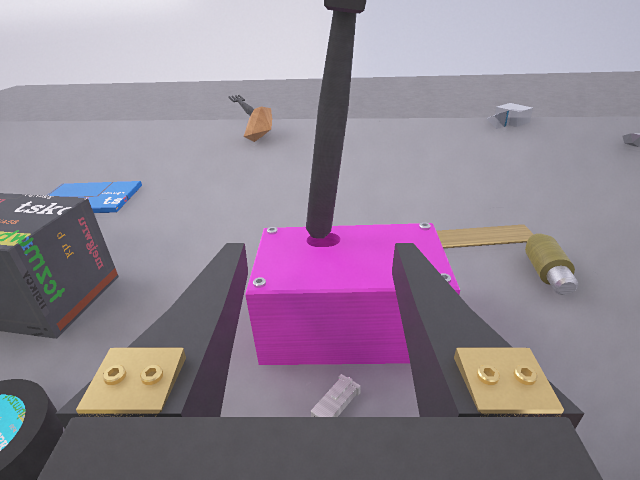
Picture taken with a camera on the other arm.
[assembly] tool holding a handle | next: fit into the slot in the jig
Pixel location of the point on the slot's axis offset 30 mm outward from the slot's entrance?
(320, 184)
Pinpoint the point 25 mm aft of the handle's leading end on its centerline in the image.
(323, 189)
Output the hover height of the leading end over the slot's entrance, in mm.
2.3 mm
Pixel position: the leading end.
(317, 235)
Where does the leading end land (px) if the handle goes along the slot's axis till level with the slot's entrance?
(318, 239)
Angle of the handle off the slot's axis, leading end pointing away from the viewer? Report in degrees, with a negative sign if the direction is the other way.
-1
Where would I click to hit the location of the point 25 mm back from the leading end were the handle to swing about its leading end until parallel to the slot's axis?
(314, 190)
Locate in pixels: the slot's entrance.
(323, 239)
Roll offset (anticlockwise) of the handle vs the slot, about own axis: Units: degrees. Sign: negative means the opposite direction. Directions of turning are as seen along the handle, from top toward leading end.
1
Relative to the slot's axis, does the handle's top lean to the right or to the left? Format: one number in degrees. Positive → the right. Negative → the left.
9
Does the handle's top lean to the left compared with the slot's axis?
no
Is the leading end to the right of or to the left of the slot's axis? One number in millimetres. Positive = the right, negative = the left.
-2.7
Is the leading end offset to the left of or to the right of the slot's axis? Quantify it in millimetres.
left, 2.7 mm
